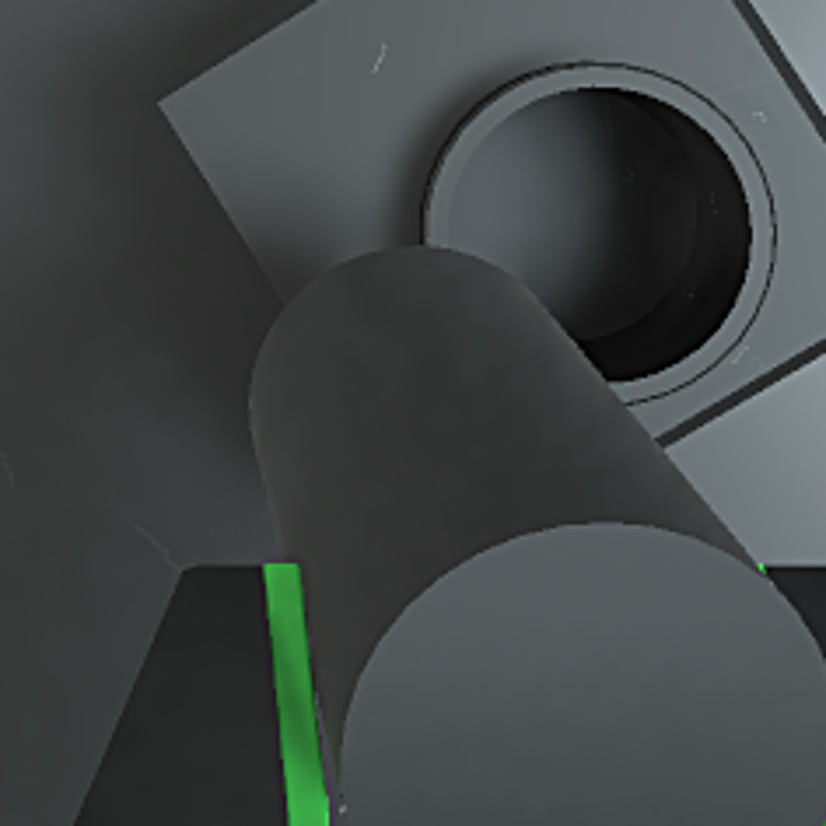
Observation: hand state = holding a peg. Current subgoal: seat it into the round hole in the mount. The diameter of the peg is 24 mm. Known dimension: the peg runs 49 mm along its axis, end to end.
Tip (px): [411, 403]
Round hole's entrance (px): [598, 235]
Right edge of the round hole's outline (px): [752, 237]
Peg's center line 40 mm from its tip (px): [545, 669]
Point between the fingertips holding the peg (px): [508, 588]
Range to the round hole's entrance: 15.6 cm
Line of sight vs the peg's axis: 22°
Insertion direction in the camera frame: [0.12, -0.01, 0.99]

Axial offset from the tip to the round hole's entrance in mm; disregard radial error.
Can't tell exactly when looking along the axis: probably 8 to 25 mm. A side view would settle it.
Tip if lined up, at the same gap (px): [628, 255]
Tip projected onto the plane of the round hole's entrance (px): [405, 367]
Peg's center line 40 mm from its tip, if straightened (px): [436, 540]

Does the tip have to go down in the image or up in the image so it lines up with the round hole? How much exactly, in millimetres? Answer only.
Up, 11.1 mm

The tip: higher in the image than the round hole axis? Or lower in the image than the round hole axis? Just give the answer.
Lower

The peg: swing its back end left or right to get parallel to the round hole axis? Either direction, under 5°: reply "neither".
Left

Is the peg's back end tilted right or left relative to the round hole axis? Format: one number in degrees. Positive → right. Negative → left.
8

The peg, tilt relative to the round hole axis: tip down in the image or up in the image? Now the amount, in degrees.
Up, 10°
